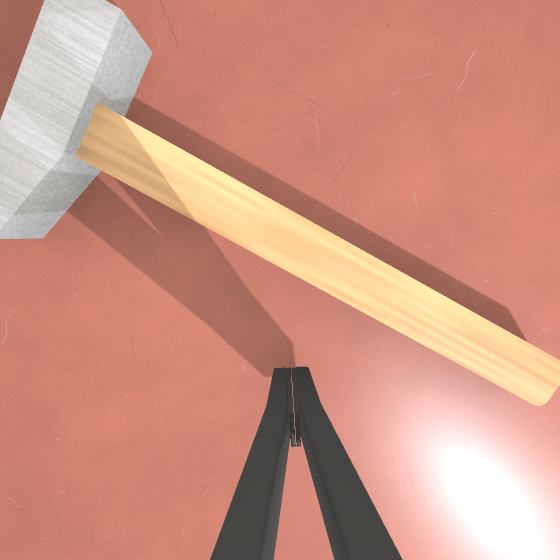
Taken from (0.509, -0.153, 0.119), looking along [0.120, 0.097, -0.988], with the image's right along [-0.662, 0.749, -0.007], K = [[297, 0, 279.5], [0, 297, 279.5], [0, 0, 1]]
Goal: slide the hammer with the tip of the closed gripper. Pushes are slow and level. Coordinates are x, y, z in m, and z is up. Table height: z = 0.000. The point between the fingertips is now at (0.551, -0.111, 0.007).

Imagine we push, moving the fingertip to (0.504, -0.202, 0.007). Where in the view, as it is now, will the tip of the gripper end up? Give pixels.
(188, 128)

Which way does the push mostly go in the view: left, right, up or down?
up

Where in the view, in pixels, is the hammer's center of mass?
(108, 133)

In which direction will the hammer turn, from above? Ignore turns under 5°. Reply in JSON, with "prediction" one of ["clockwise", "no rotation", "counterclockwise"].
{"prediction": "counterclockwise"}
